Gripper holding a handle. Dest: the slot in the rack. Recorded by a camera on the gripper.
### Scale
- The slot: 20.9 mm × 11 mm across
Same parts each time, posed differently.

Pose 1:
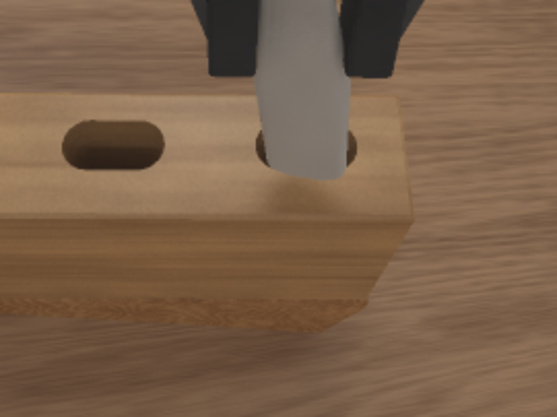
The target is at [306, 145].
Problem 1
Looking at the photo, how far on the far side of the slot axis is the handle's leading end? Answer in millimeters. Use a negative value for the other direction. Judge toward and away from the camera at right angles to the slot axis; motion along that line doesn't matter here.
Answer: -7
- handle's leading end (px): [306, 170]
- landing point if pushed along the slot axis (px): [304, 178]
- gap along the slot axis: 4 mm

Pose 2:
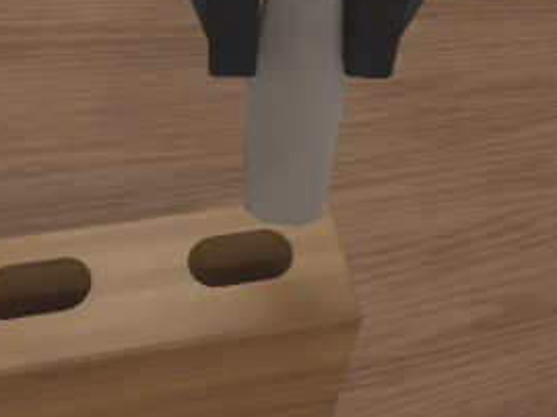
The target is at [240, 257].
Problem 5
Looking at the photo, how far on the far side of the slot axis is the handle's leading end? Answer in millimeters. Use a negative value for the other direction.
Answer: 3
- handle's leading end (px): [281, 217]
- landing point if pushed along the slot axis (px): [277, 249]
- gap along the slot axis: 12 mm

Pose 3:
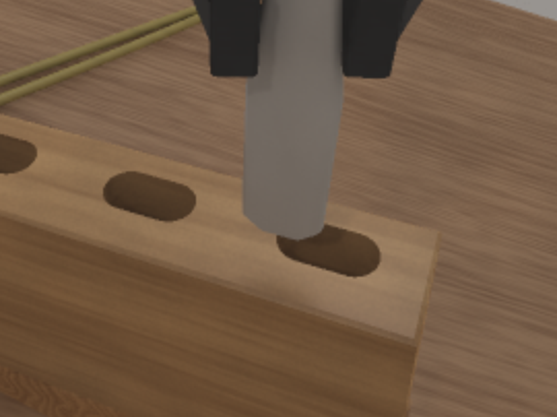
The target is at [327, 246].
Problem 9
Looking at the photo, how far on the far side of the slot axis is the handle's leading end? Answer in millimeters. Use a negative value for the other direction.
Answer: -6
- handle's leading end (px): [281, 228]
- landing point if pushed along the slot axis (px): [280, 266]
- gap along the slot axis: 11 mm

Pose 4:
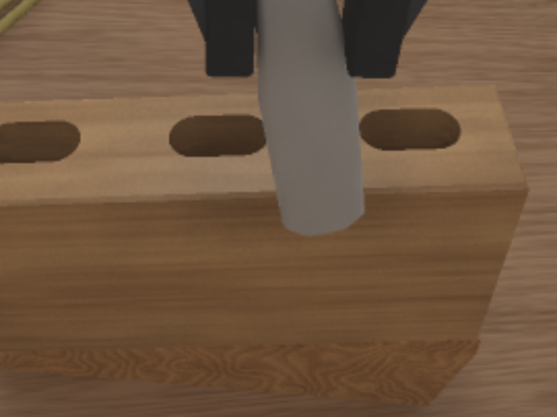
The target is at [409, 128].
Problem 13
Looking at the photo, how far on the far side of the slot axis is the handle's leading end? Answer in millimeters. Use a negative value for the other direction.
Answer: -27
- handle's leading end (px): [324, 225]
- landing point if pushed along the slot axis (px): [324, 227]
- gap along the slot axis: 1 mm
